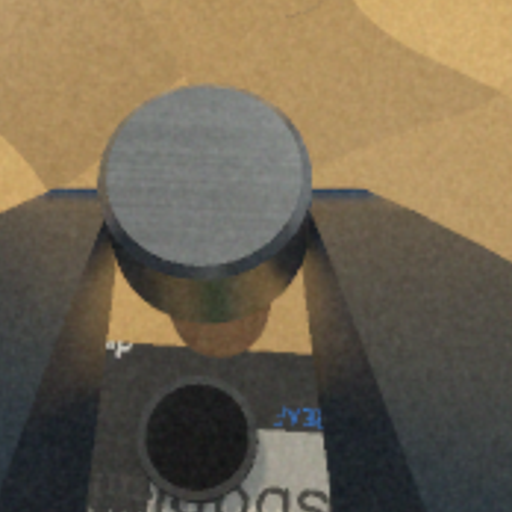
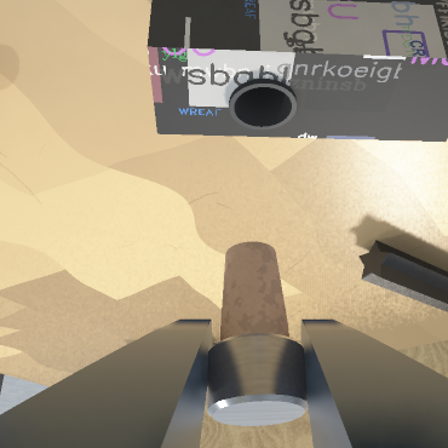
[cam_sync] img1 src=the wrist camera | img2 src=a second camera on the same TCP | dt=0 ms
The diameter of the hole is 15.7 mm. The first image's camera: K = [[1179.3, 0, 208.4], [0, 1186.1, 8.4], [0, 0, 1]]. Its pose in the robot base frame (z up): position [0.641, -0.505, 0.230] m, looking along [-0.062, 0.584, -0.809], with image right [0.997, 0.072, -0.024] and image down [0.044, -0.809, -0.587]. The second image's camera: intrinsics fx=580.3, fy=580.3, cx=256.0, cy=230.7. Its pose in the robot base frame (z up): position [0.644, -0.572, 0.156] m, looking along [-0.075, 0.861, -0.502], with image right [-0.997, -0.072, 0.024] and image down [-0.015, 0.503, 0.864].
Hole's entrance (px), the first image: (197, 435)
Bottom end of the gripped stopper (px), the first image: (220, 308)
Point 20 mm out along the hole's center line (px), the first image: (192, 392)
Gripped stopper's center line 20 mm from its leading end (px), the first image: (212, 243)
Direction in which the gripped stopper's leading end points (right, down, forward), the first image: [0.05, 0.56, 0.83]
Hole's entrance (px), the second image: (262, 107)
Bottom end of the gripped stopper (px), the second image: (250, 254)
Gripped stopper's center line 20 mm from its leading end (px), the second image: (254, 333)
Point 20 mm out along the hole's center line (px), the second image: (265, 167)
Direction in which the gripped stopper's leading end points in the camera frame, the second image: [-0.05, -0.85, 0.53]
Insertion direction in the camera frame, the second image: [-0.02, -0.86, 0.50]
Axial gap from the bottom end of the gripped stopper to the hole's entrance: 43.6 mm
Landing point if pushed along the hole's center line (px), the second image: (247, 114)
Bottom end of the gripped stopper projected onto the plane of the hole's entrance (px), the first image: (224, 418)
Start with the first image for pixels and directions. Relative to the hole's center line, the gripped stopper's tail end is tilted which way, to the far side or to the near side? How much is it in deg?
2° to the near side
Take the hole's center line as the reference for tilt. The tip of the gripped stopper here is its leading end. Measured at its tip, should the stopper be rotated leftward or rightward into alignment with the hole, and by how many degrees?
Leftward, 2°
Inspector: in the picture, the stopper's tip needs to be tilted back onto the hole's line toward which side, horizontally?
Left
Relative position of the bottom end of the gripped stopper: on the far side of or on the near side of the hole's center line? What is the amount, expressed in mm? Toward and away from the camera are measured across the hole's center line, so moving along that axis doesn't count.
2.2 mm to the far side
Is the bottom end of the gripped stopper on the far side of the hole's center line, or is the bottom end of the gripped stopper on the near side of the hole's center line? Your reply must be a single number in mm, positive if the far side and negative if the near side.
2.2
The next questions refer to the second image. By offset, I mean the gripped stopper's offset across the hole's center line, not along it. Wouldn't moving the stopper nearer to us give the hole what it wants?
Yes
